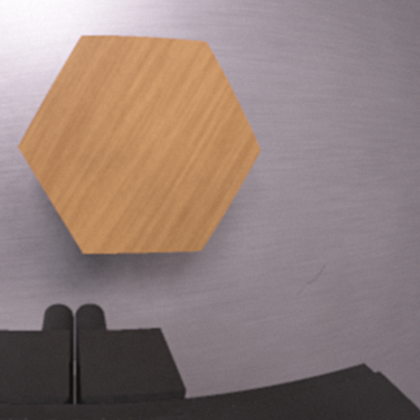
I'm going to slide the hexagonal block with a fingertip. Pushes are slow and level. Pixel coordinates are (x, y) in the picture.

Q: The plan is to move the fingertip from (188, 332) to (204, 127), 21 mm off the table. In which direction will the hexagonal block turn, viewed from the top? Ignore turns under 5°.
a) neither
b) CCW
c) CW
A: b
